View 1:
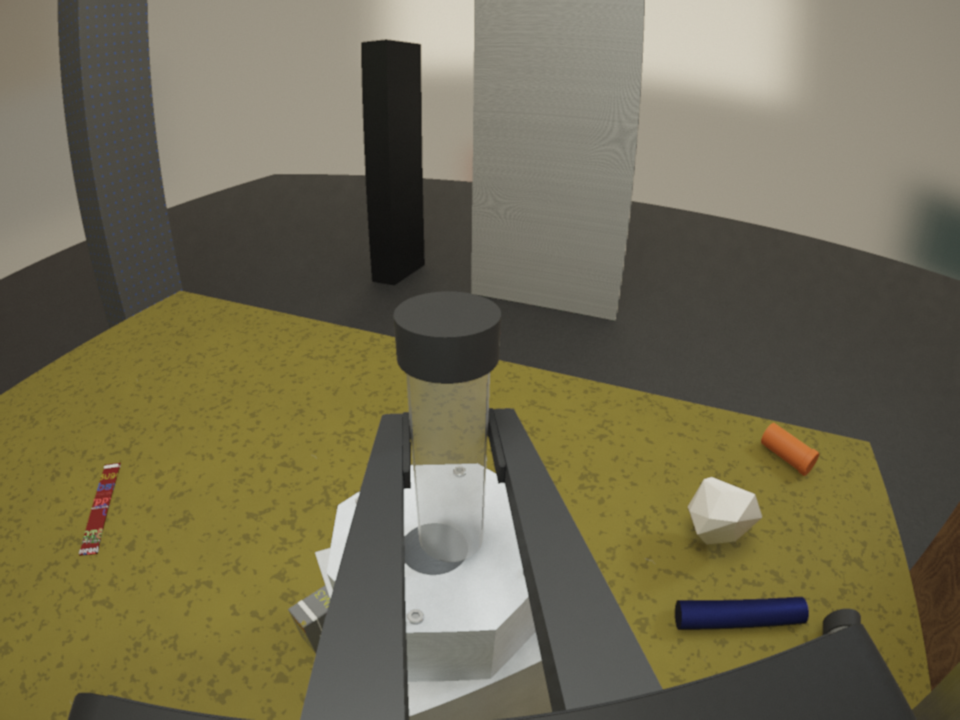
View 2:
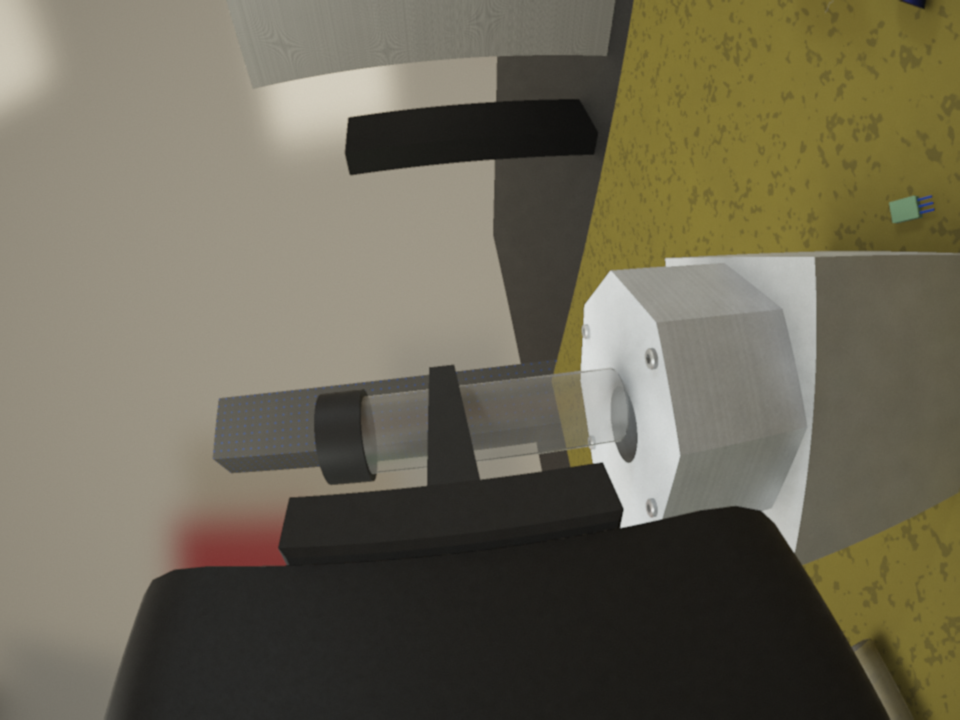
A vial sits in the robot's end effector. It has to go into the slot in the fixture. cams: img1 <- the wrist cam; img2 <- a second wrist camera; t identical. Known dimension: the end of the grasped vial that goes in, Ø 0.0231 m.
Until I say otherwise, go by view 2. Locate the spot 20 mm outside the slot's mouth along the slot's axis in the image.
(562, 434)
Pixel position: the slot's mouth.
(623, 424)
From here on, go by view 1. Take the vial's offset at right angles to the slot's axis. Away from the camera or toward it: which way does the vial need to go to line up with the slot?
toward
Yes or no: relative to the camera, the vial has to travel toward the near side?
Yes
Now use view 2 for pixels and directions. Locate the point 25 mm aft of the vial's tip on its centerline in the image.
(538, 415)
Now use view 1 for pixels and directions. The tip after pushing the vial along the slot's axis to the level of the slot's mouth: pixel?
(451, 541)
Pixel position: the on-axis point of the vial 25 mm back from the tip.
(450, 490)
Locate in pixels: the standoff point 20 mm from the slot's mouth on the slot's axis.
(431, 511)
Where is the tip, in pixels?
(451, 538)
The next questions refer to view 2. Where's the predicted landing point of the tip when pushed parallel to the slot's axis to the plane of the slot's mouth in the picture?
(622, 403)
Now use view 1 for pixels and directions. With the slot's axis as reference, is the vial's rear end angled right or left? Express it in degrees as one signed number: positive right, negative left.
0
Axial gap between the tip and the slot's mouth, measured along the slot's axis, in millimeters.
1.8 mm
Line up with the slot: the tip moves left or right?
Left
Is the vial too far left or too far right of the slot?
right
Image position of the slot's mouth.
(433, 548)
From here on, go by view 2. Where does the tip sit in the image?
(617, 404)
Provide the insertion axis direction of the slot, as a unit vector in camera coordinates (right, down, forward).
[0.99, -0.12, 0.05]
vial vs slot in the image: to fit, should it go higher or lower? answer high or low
low
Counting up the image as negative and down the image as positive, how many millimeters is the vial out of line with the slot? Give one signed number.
-6.7 mm
